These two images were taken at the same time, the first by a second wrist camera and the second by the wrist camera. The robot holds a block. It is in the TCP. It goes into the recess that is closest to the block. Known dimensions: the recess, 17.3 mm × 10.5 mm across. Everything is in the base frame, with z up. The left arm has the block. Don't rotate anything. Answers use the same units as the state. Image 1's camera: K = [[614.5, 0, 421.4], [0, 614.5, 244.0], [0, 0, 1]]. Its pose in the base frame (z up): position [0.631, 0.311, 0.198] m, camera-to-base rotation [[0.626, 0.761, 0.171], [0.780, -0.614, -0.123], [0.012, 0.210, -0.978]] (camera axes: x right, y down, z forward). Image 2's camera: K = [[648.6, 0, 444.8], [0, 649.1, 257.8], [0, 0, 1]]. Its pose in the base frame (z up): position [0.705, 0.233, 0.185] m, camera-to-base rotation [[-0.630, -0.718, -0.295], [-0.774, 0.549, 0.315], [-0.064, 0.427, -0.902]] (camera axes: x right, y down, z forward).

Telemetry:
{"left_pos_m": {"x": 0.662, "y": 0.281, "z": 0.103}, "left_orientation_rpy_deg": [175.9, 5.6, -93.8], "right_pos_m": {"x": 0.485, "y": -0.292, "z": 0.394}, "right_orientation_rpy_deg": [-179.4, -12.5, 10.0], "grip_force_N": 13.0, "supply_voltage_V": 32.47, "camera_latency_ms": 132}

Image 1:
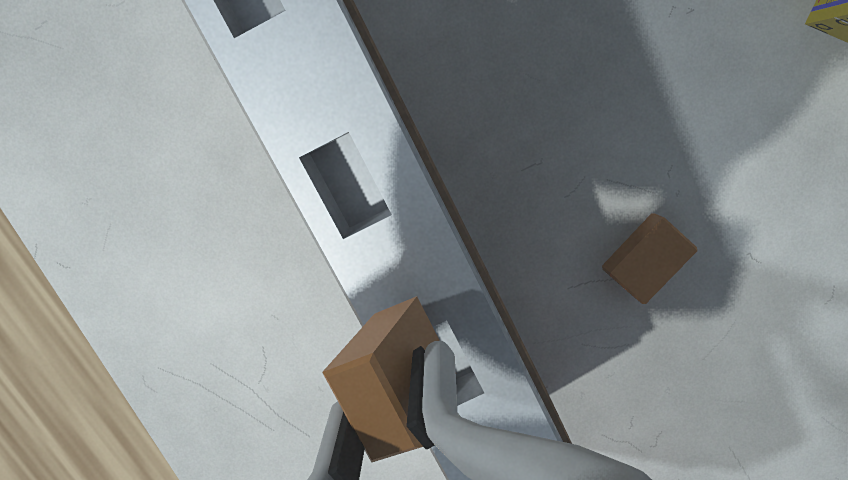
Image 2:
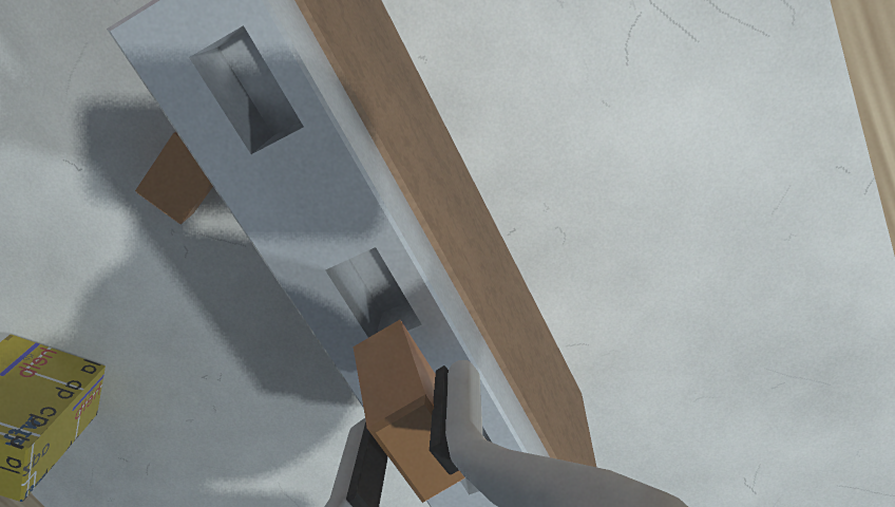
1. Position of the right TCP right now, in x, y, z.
{"x": 0.485, "y": -0.292, "z": 0.394}
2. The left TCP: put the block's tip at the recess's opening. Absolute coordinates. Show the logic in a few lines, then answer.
Now at {"x": 0.662, "y": 0.281, "z": 0.103}
Move by {"x": 0.010, "y": -0.001, "z": -0.008}
x: 0.662 + 0.010 = 0.672
y: 0.281 - 0.001 = 0.280
z: 0.103 - 0.008 = 0.095
Final answer: {"x": 0.672, "y": 0.280, "z": 0.095}
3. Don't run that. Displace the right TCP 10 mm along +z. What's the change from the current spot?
{"x": 0.000, "y": 0.000, "z": 0.010}
